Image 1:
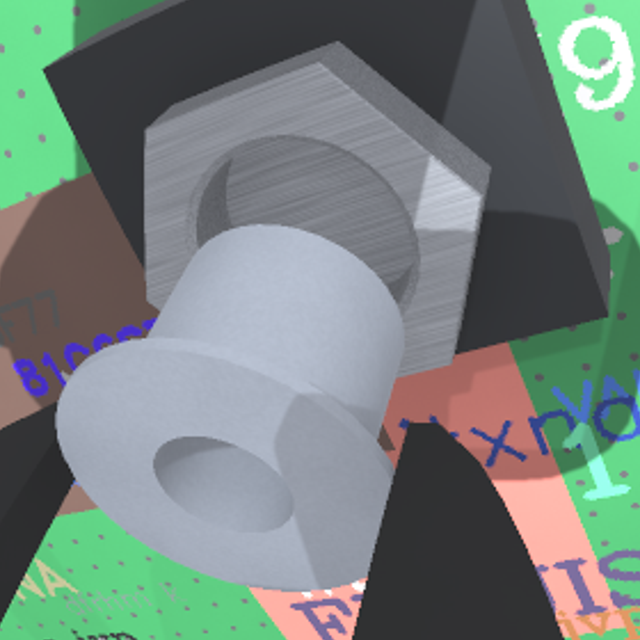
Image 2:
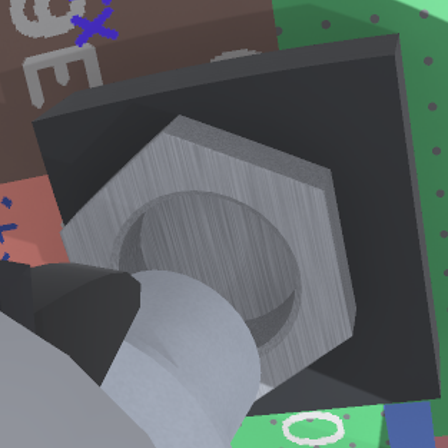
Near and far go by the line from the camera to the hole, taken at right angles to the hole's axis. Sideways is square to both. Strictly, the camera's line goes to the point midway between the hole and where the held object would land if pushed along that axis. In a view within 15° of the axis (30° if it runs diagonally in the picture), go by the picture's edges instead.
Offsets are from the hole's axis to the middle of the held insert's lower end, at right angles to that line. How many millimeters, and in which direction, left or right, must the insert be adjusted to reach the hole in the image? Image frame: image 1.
4.4 mm, left

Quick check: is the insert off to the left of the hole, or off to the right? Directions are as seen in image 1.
It's off to the right.

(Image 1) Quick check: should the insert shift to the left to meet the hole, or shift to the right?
It should shift to the left.

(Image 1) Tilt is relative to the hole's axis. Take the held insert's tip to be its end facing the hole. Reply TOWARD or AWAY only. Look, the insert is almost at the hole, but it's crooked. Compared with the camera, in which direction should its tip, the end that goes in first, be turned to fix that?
AWAY

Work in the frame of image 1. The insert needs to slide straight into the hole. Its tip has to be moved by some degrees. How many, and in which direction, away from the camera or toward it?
9 degrees, away from the camera.

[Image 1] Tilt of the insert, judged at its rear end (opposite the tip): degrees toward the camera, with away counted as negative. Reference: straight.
-9°
